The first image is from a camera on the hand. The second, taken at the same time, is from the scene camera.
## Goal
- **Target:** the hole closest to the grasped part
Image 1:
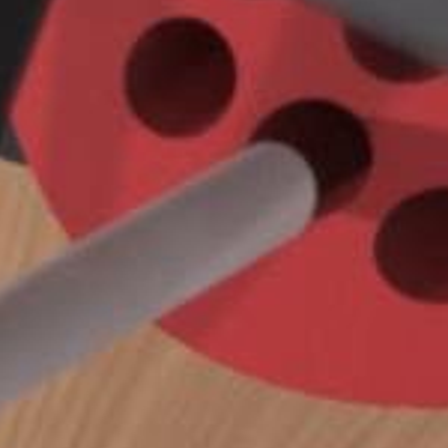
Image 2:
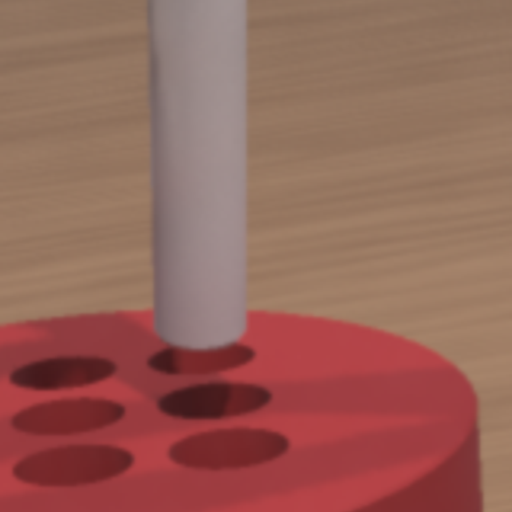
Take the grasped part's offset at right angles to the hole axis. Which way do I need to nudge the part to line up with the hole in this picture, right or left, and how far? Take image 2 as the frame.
Right, 1 mm
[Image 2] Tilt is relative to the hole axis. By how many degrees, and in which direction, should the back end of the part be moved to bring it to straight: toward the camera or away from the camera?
13°, away from the camera
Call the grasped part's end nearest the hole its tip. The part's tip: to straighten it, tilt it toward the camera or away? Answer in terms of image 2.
Toward, by 13°.
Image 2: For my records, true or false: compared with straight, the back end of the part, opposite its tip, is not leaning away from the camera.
True
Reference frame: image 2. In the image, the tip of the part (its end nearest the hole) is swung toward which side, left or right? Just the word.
left
